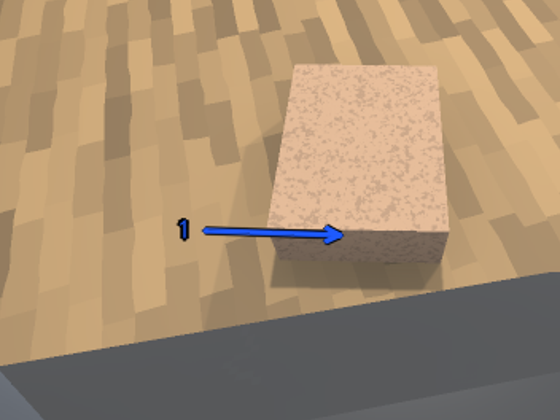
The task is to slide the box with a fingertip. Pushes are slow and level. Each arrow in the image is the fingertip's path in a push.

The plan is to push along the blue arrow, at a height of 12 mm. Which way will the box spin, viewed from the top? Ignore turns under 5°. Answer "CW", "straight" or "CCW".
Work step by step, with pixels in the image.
The push goes from (205, 230) to (339, 235).
In the image, it goes mostly right.
The center of mass is at (363, 157).
The push's line passes below the center of mass.
Pushing right, below the center of mass, turns it counterclockwise.
Answer: CCW
